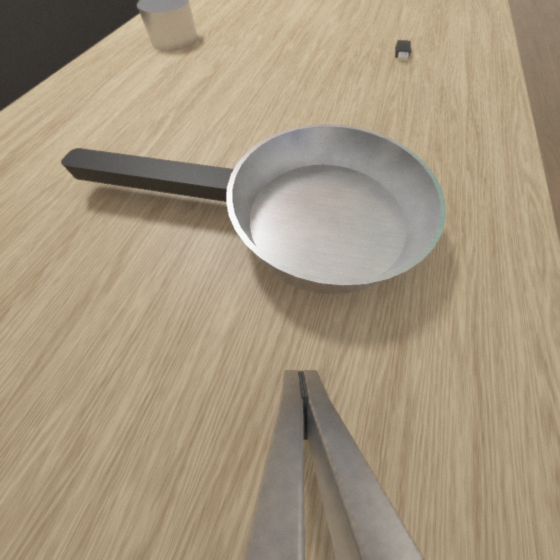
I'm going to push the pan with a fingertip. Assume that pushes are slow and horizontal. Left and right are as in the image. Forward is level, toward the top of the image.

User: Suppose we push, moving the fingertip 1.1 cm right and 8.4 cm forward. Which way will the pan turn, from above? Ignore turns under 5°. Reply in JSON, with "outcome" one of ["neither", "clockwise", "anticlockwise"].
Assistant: {"outcome": "neither"}

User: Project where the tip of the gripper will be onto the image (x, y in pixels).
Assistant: (311, 261)

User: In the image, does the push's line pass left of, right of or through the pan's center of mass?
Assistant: Through it

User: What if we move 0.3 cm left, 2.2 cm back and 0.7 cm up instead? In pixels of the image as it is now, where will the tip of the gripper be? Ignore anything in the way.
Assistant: (296, 435)
